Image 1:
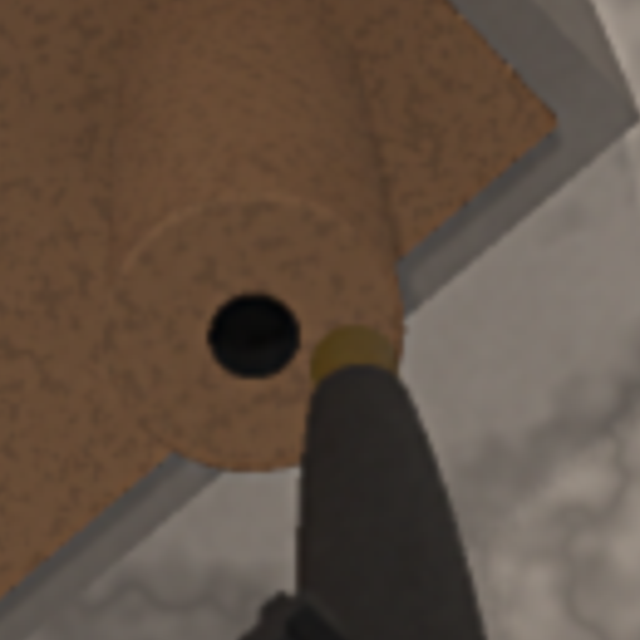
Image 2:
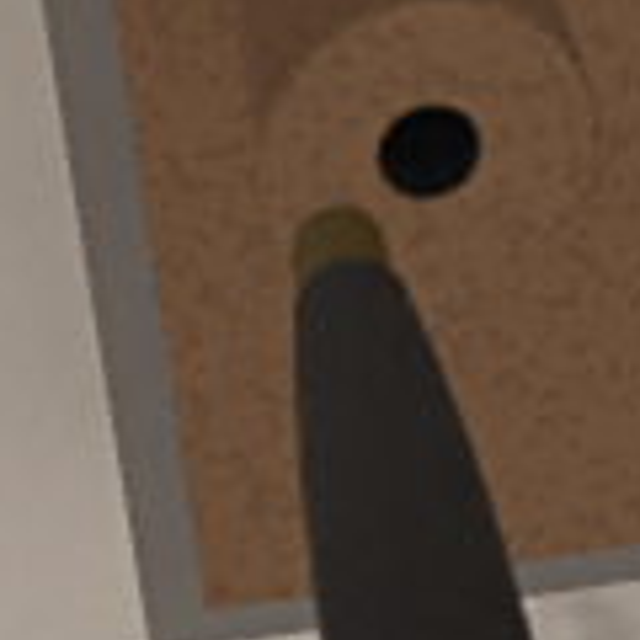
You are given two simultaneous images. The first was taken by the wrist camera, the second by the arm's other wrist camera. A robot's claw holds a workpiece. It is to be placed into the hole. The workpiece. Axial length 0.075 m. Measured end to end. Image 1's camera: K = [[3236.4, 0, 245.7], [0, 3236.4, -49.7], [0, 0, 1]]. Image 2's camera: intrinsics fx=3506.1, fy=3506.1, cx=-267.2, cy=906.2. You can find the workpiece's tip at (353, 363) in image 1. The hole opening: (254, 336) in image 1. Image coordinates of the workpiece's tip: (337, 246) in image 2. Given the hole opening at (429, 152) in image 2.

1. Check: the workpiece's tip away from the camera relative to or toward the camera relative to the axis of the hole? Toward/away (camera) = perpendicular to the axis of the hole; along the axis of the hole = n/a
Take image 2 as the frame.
toward
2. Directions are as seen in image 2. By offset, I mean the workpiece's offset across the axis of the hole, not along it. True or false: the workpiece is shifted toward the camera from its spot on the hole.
True
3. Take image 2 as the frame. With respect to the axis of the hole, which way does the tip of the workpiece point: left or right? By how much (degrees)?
0.0 degrees
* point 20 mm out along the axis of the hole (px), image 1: (262, 483)
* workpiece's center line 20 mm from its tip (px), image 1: (375, 524)
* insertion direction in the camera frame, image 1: [-0.02, -0.27, 0.96]
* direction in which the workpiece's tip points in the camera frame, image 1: [-0.02, -0.27, 0.96]
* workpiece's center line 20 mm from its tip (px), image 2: (382, 449)
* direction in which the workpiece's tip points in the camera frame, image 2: [0.03, -0.61, 0.79]
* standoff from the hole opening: 11.1 mm
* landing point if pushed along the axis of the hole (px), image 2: (315, 148)
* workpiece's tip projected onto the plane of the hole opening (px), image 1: (344, 288)
